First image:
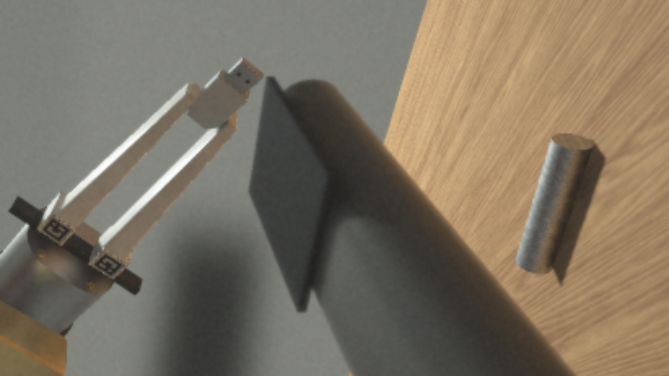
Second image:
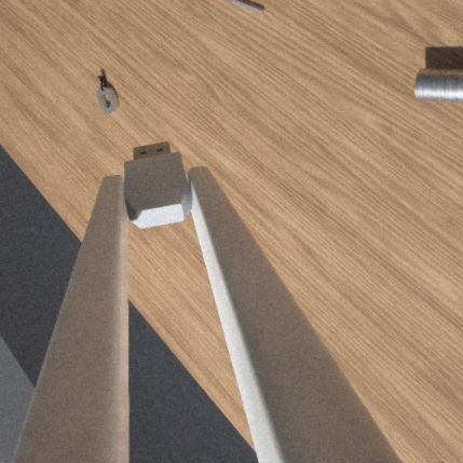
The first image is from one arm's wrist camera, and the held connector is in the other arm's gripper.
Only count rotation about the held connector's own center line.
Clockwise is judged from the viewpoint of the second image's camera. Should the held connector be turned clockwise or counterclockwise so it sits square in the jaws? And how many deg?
5° clockwise
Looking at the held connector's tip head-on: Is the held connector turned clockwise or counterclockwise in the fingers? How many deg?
5° clockwise
